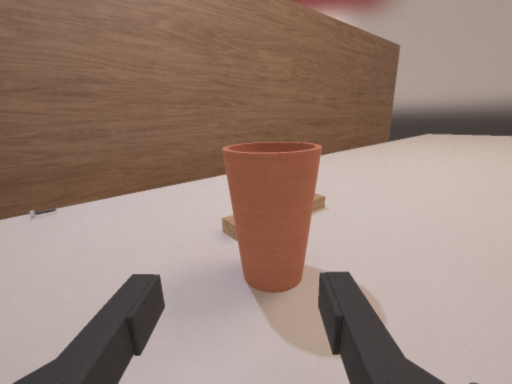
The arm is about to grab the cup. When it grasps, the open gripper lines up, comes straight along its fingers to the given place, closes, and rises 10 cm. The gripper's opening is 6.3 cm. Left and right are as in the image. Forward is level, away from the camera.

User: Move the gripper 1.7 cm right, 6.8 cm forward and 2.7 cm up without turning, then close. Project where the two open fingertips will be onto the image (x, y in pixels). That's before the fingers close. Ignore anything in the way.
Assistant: [222, 182] and [321, 180]

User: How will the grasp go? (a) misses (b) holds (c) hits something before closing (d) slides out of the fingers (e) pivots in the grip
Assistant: b

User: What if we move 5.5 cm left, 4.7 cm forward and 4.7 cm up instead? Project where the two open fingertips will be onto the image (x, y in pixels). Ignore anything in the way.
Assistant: [81, 160] and [197, 158]

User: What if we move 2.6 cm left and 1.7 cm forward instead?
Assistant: [120, 268] and [252, 266]

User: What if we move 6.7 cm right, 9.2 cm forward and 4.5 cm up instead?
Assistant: [294, 147] and [384, 145]

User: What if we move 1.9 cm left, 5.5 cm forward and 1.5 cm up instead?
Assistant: [160, 209] and [265, 207]

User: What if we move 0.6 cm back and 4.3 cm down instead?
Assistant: [171, 383] and [317, 383]
